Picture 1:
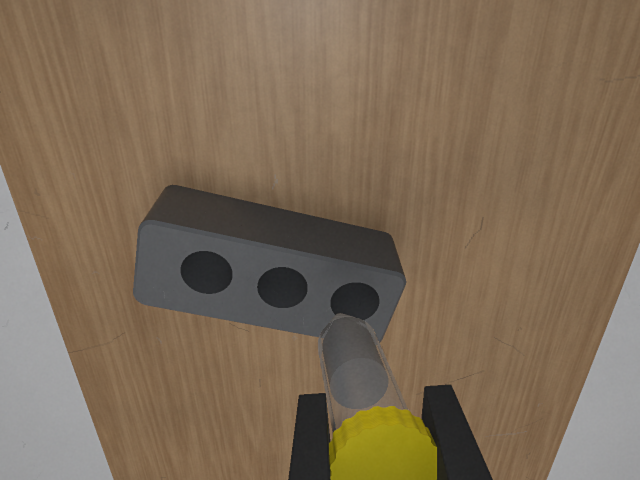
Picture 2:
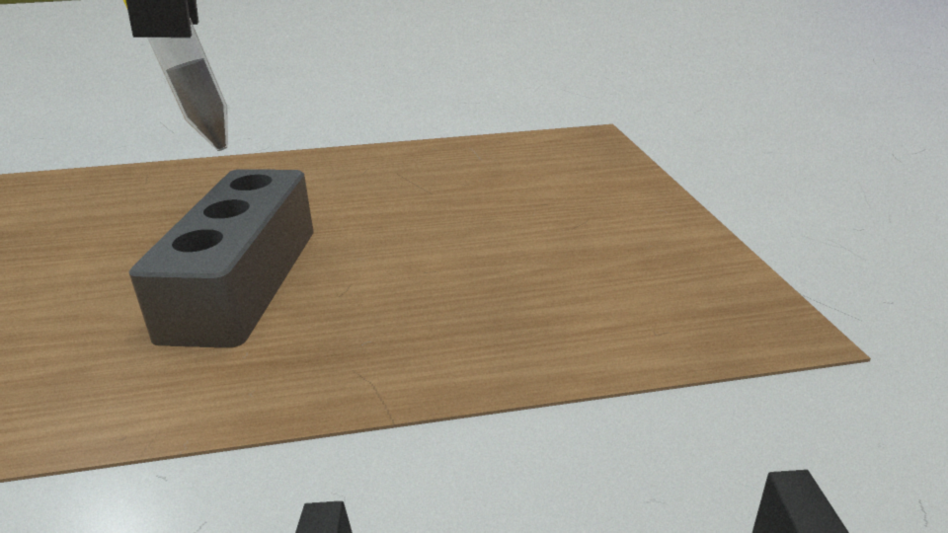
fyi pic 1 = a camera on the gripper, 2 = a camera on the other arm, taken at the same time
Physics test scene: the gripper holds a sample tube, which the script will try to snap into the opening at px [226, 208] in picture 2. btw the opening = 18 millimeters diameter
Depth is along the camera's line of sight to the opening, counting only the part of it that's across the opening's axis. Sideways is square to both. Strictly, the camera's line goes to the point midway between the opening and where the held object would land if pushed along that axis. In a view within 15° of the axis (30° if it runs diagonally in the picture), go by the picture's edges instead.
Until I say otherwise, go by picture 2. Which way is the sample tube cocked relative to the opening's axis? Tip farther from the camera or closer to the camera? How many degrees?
Closer, 7°

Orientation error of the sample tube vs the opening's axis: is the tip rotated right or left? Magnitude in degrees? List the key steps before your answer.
Tip at (222, 149)
30 mm back along its center line: (190, 77)
If it were straight, that would be at (206, 76)
The difference has a component of 15.6 px left
At about 2.7 px/mm, that's 15.6 / 2.7 = 5.8 mm
Its rear end leans asin(5.8 / 30) = 11° that way, so its tip points right
Final answer: Right, 11°

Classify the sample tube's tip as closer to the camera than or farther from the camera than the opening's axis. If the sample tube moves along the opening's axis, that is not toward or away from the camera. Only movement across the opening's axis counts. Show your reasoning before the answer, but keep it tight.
Picture 2: tip at (222, 149), opening at (226, 208)
Picture 1: tip at (339, 319), opening at (282, 288)
Let g be the gap along the axis, d the offset away from picture 2's camera, and s the offset to the right in picture 2
s ≈ 3.5 mm
In picture 2 it looks 24.5 mm out along the axis: 0.92 g + 0.4 d = 24.5
In picture 1 it looks 19.2 mm across the axis (right is positive): 0.95 d + 0.31 s = 19.2
Solving: g = 18.3 mm, d = 19.1 mm
Final answer: Farther

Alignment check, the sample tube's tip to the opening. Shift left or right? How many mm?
Left, 3.5 mm
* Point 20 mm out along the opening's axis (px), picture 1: (279, 324)
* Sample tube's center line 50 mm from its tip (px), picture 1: (371, 423)
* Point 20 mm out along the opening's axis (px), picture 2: (216, 162)
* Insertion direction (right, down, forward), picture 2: [0.02, 0.86, 0.50]
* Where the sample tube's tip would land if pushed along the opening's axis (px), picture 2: (231, 189)
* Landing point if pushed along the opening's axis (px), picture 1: (336, 286)
